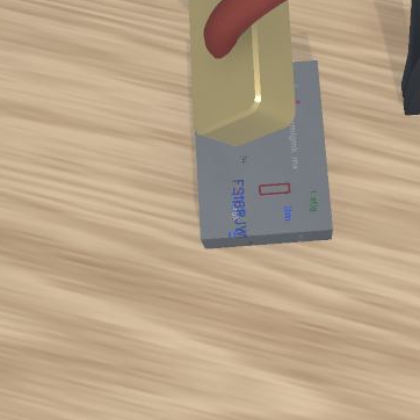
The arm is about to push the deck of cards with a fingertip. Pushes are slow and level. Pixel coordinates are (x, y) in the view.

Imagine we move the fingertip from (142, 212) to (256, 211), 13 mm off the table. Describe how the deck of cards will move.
It slides, and turns counterclockwise by about 30° (seen from above).
